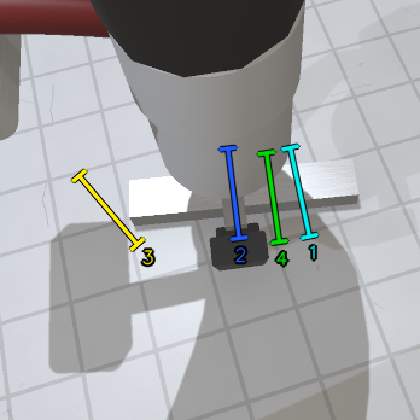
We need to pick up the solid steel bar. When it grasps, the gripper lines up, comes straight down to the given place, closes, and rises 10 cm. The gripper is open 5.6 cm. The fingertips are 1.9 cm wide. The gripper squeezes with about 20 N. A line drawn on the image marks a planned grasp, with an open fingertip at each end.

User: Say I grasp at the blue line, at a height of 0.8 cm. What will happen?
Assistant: It's held firmly, and lifts cleanly.
